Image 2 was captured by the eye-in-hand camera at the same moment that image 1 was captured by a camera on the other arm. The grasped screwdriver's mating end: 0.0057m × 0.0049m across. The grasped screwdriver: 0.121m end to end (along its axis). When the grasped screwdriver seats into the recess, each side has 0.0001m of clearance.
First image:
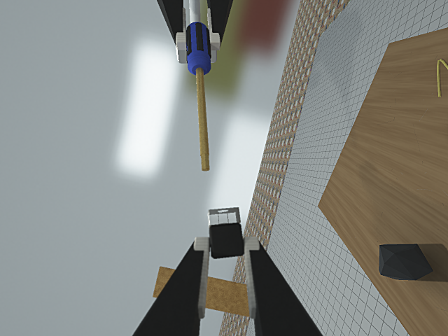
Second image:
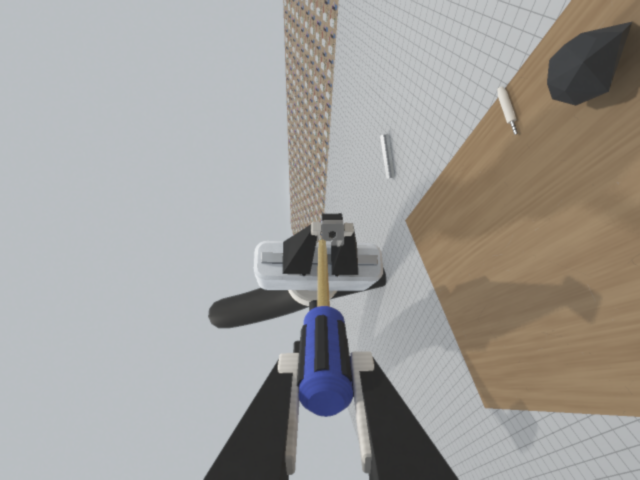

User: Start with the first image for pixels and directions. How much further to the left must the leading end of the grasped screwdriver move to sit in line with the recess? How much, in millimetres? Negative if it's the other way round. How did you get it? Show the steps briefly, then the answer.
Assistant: Tip at [205, 169], recess at [222, 211]
Gap along the axis ≈ 27.3 mm
Pushed straight in, it lands at [209, 214]
Its miss has a component of 13.5 px to the left
Scale that way ≈ 1.77 px/mm
Offset = 13.5 / 1.77 = 7.6 mm
=> -7.6

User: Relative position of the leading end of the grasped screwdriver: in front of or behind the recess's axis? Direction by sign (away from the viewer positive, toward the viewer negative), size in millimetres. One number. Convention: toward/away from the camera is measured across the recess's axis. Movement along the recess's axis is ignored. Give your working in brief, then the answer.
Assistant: The first image: tip at [205, 169], recess at [222, 211]
The second image: tip at [322, 242], recess at [332, 234]
Let g be the gap along the axis, d the offset away from the first image's camera, and s the offset to the right in the first image
s ≈ -7.6 mm
In the first image it looks 26.0 mm out along the axis: 0.99 g - 0.17 d = 26.0
In the second image it looks 4.9 mm out along the axis: 0.39 g - 0.92 d + 0.09 s = 4.9
Solving: g = 27.2 mm, d = 5.5 mm
=> 5.5

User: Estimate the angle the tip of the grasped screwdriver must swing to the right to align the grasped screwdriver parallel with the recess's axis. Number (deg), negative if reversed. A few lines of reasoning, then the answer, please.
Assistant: Tip at [205, 169]
50 mm back along its center line: [201, 102]
If it were straight, that would be at [200, 102]
The difference has a component of 1.4 px to the right
At about 1.44 px/mm, that's 1.4 / 1.44 = 1.0 mm
Its tail end leans asin(1.0 / 50) = 1° that way, so its tip points to the left
=> 1

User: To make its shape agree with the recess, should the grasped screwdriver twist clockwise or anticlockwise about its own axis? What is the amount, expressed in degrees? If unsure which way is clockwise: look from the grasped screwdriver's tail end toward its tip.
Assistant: Can't tell exactly from this view: somewhere between 23 degrees clockwise and 10 degrees anticlockwise. I'd look again from closer, or from another side.
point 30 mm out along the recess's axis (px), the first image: [217, 161]
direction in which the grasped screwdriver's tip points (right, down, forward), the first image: [0.08, 0.93, -0.35]
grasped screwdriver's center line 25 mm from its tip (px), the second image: [322, 260]
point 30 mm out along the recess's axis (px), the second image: [333, 252]
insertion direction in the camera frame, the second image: [0.02, -0.40, 0.91]
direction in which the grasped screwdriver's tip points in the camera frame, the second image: [0.00, -0.40, 0.91]
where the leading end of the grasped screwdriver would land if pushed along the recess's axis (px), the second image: [322, 227]
